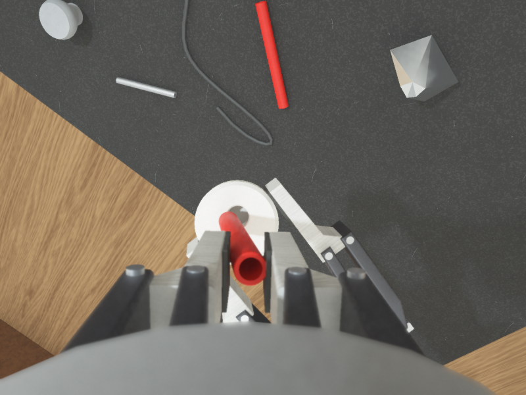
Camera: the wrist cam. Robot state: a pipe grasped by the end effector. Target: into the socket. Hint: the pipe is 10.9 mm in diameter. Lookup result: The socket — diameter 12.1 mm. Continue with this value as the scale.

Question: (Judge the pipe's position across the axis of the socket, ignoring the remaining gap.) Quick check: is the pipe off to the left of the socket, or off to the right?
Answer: It's off to the left.

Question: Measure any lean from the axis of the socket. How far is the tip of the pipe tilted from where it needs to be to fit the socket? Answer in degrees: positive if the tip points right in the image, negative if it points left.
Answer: -6°

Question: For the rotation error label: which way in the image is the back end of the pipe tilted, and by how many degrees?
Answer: Right, 6°

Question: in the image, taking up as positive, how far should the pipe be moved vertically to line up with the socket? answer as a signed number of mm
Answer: +2 mm

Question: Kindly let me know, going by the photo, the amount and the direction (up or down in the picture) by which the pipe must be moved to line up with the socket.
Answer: Up, 2 mm
